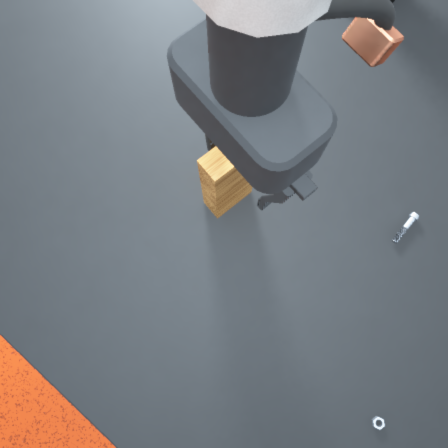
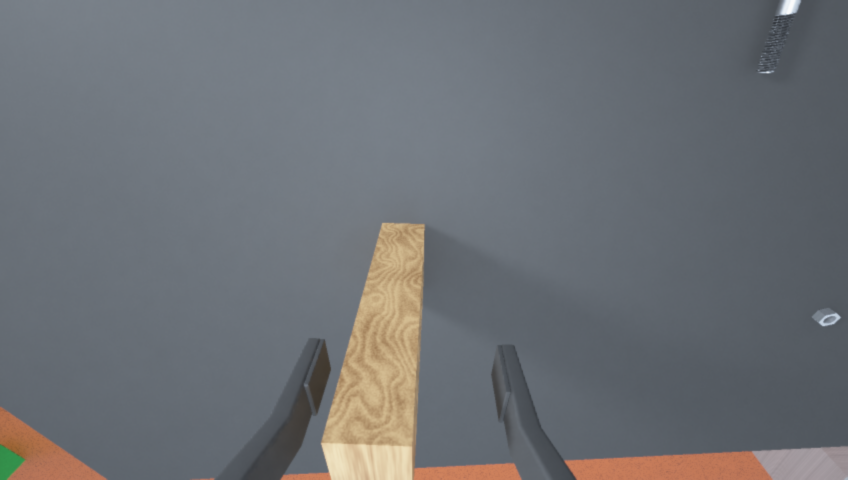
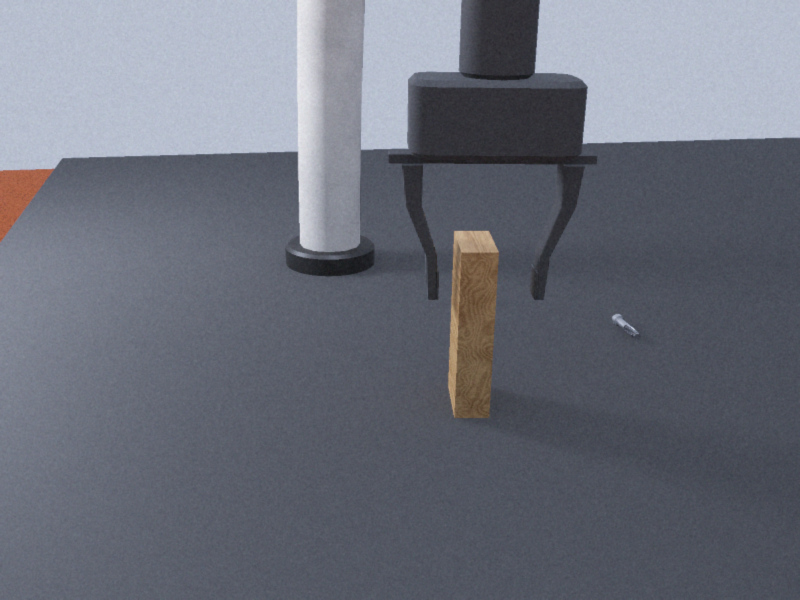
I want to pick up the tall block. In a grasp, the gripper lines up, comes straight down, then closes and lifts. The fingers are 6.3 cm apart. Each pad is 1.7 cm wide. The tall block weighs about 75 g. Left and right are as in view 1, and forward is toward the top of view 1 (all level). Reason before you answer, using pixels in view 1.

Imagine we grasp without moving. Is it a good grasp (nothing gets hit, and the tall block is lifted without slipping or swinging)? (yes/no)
Open fingertips: (218, 148) and (264, 199)
Their height above the table: 7.5 cm
Way in: clear.
The fingers overlap it by 4.0 cm from their tips.
Width at the pads: 2.4 cm
Once gripped, the pads press on it head-on.
Weight: about 75 g
Center of mass: (228, 178), 0.8 cm horizontally from the middle of where it's gripped
The pads can hold that.
Answer: yes
